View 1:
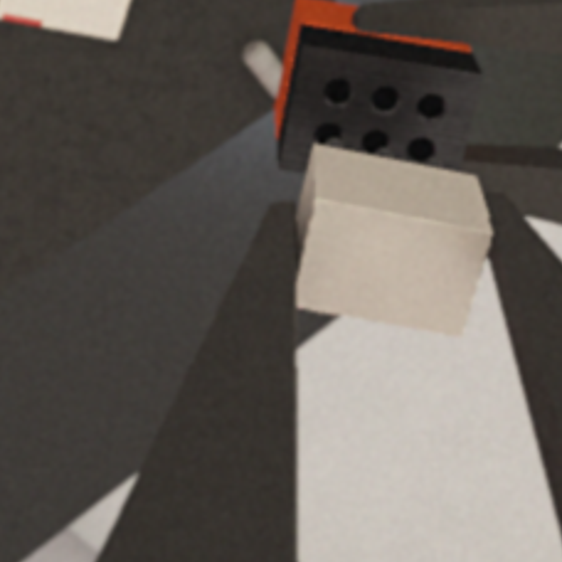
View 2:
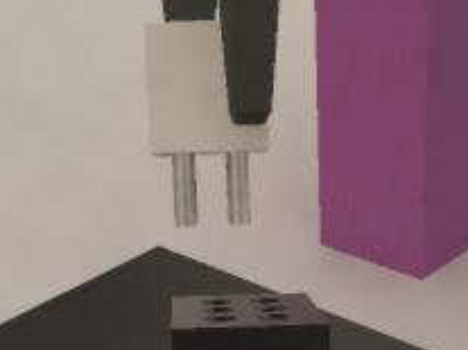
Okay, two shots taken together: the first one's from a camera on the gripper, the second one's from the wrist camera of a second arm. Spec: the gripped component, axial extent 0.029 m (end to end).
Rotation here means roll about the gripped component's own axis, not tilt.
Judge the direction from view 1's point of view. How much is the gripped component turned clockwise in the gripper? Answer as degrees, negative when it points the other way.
15
